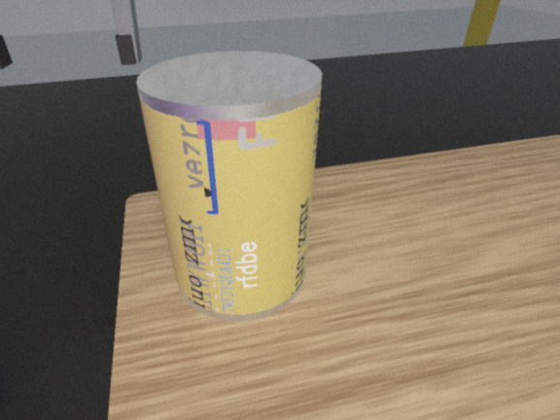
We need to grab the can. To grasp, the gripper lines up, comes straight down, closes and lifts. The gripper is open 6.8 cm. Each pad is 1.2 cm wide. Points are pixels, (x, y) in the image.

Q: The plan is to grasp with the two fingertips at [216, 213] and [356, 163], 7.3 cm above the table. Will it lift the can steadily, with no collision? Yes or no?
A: No
